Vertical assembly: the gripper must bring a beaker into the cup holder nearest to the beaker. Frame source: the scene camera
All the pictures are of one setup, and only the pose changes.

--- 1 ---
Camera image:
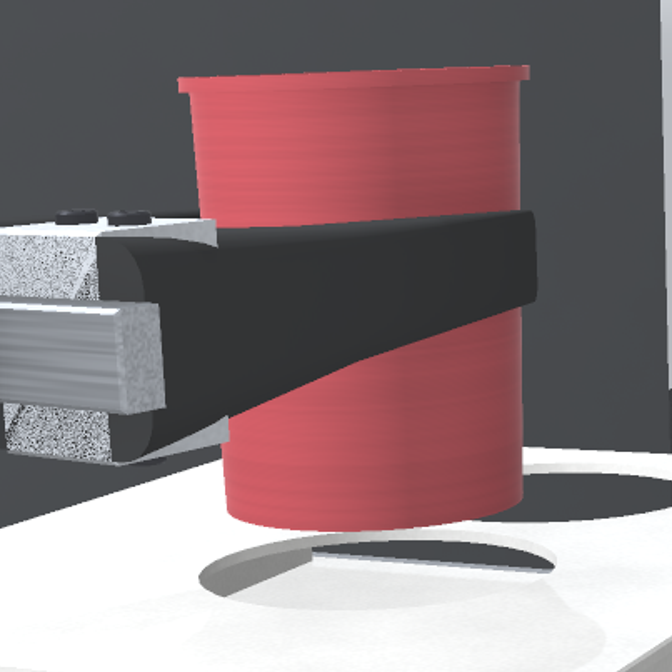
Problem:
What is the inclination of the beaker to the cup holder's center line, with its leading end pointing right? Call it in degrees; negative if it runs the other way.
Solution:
0.0

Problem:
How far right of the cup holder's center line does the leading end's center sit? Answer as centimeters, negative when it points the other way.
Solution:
0.0

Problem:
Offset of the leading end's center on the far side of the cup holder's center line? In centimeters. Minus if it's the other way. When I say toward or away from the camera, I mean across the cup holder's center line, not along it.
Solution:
0.0

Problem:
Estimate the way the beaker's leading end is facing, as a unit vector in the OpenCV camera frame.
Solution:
[0.04, 0.98, 0.20]

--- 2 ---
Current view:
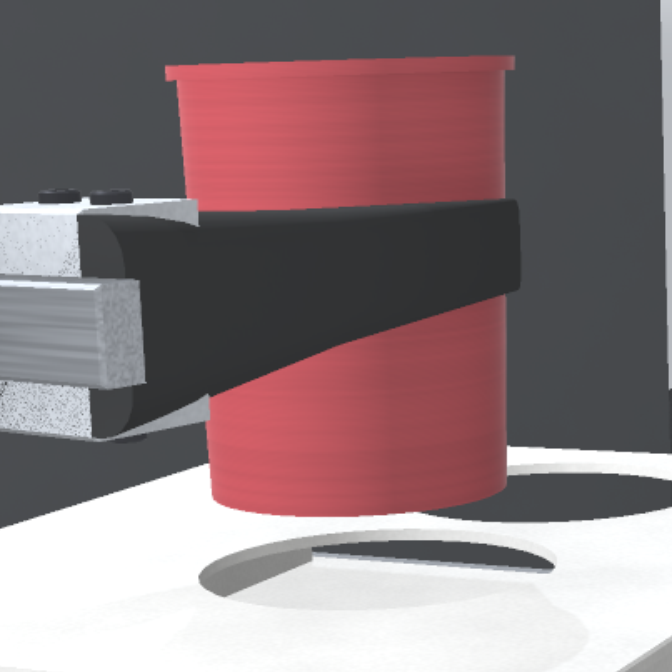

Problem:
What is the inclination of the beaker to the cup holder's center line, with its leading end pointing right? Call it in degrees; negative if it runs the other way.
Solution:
-0.3

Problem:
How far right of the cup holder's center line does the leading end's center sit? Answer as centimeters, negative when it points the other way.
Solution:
-0.2

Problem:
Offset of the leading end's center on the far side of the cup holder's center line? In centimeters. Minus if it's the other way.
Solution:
0.3

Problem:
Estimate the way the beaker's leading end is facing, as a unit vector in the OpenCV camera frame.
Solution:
[0.03, 0.98, 0.20]

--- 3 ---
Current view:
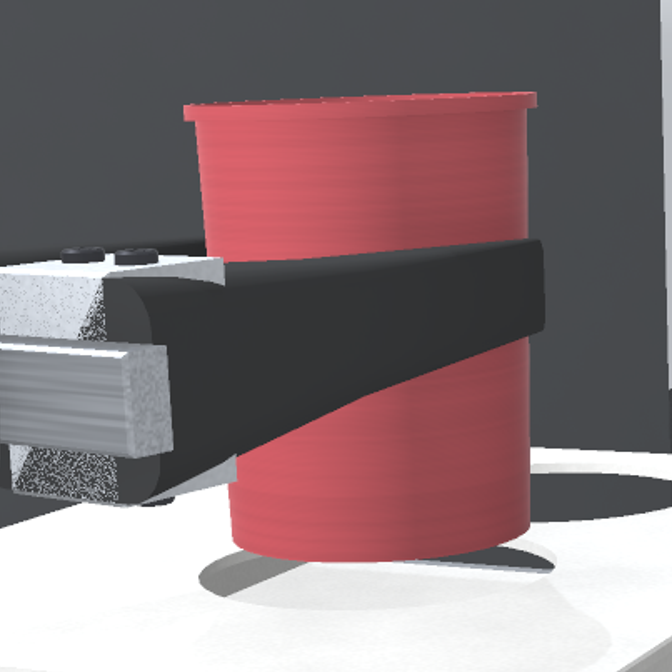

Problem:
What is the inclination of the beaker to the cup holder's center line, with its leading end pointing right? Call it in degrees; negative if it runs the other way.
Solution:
0.0

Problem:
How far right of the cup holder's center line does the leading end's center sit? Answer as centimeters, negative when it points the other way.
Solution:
0.1

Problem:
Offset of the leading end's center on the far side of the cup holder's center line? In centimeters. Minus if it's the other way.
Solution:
-0.3

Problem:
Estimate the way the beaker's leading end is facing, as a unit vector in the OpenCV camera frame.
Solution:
[0.04, 0.98, 0.20]

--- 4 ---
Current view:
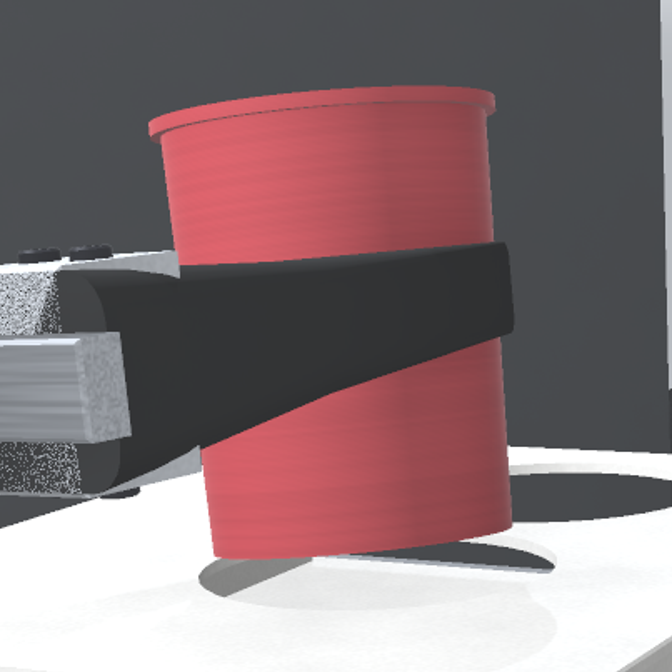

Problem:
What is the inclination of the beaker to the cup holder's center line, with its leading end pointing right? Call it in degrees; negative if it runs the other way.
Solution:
2.6

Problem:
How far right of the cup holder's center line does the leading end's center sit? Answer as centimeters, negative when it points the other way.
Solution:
-0.2

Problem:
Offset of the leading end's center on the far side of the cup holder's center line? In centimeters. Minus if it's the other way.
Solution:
-0.5

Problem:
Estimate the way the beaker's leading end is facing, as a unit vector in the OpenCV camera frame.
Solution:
[0.09, 0.99, 0.07]

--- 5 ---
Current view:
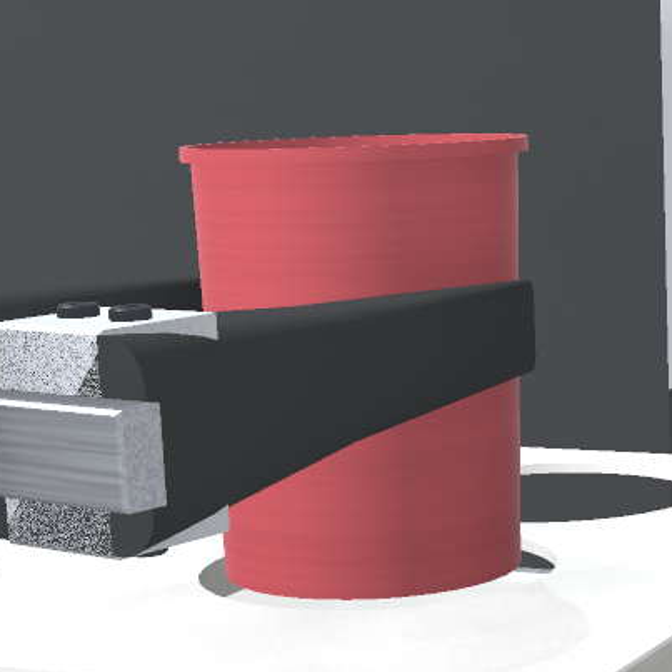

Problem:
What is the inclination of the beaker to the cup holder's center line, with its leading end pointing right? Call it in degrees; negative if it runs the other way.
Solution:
-0.2

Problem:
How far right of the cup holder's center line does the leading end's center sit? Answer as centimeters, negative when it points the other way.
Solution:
-0.1

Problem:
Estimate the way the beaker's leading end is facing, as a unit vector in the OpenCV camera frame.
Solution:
[0.03, 0.98, 0.20]

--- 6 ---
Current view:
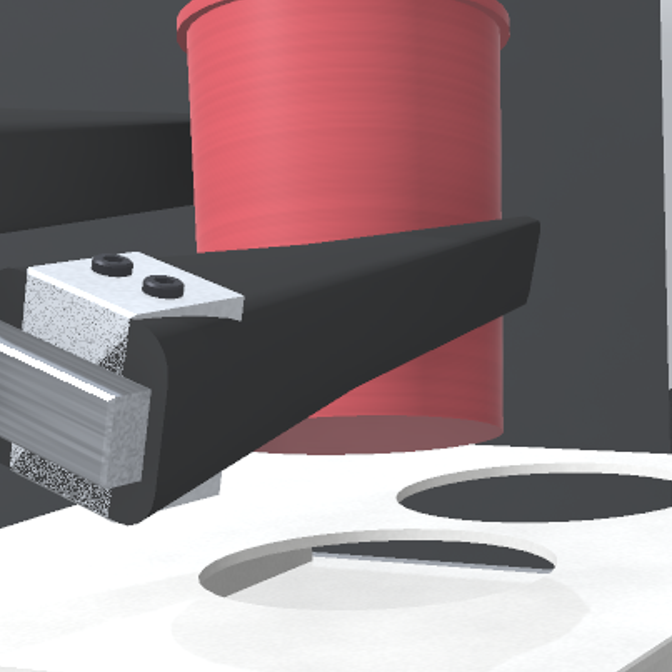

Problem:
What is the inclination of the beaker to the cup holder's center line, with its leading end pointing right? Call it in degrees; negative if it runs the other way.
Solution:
-1.3

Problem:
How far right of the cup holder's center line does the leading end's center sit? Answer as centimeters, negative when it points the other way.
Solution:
-0.3

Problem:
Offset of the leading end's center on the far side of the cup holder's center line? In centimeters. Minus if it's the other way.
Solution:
0.2

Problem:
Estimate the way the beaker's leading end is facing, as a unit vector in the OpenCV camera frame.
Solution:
[0.03, 1.00, -0.09]

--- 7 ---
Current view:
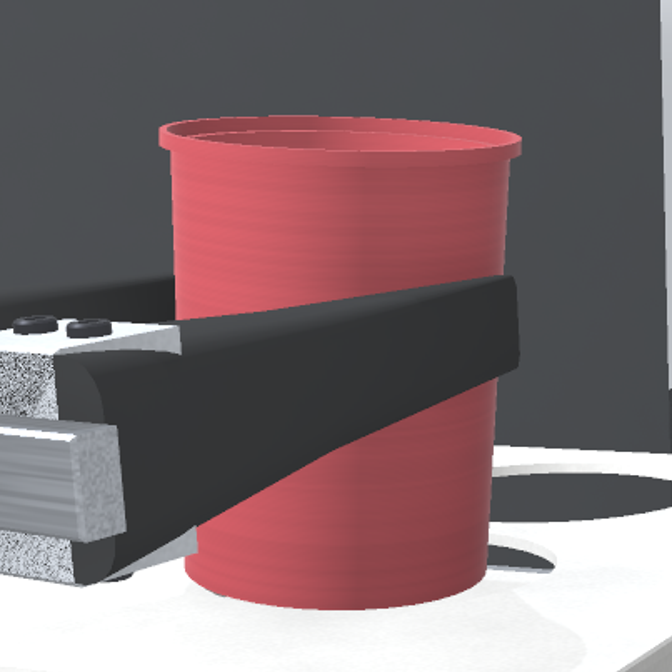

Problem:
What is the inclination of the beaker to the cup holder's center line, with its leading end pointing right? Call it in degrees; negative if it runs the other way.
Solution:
-3.6

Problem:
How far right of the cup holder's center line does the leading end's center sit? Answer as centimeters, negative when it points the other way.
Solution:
-0.6

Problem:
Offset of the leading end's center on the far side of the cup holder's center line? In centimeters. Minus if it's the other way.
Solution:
-0.7

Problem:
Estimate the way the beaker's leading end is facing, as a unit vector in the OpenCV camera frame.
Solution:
[-0.03, 0.97, 0.26]

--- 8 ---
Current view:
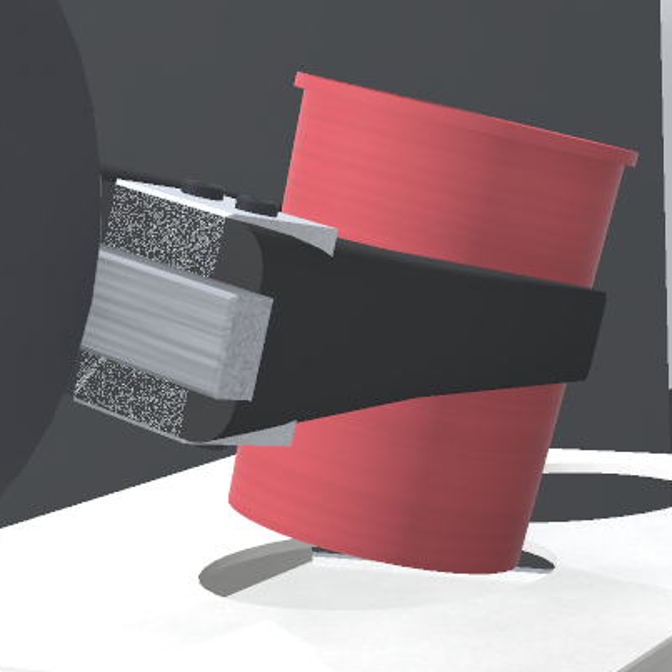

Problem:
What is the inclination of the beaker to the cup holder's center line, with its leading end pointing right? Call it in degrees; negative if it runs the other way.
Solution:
-15.3

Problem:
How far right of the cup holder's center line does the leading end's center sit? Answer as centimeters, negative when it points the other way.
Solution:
0.0

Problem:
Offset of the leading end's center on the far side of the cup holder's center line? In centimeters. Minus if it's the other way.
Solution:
-0.1

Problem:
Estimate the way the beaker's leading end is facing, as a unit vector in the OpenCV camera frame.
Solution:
[-0.23, 0.96, 0.17]
